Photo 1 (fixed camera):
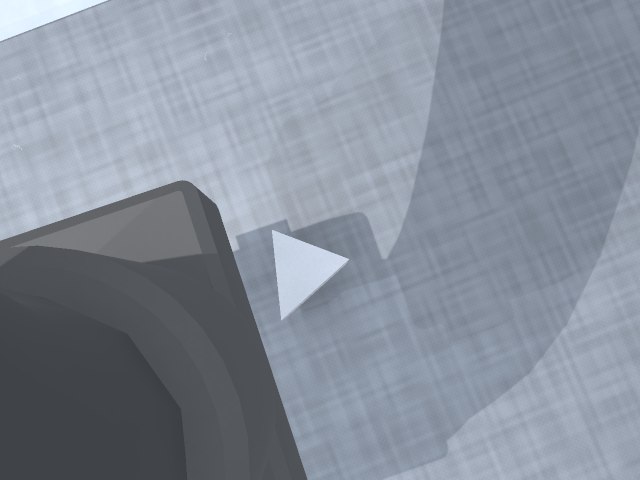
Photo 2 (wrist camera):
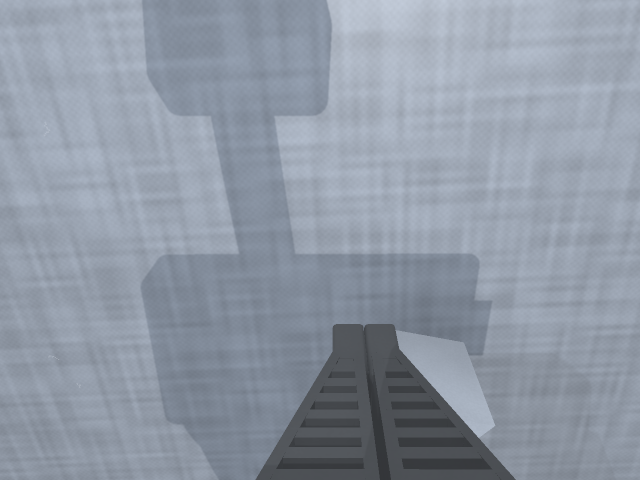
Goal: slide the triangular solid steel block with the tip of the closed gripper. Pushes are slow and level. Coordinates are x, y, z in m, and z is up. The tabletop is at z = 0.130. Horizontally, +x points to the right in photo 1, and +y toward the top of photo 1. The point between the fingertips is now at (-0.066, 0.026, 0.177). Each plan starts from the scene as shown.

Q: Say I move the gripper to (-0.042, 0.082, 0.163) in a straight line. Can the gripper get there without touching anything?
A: No

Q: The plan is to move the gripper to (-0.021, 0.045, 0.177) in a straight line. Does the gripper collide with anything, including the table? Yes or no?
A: No

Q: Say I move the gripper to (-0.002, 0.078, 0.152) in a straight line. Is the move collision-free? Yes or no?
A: No

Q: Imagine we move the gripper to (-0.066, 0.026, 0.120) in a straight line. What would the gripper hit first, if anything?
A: The table
